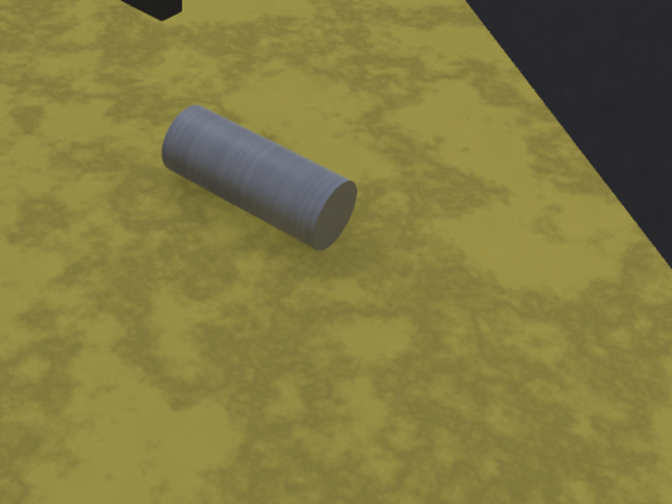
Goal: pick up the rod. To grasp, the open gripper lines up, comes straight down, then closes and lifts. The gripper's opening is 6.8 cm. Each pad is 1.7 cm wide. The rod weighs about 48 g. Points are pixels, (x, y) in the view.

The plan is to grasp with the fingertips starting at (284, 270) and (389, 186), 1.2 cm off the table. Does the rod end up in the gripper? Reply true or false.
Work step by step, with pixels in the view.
Way in: clear.
The fingers overlap it by 1.8 cm from their tips.
Width at the pads: 2.9 cm
Once gripped, the pads press on it head-on.
Weight: about 48 g
Center of mass: (257, 175), 3.7 cm horizontally from the middle of where it's gripped
The pads can hold that.
Answer: true
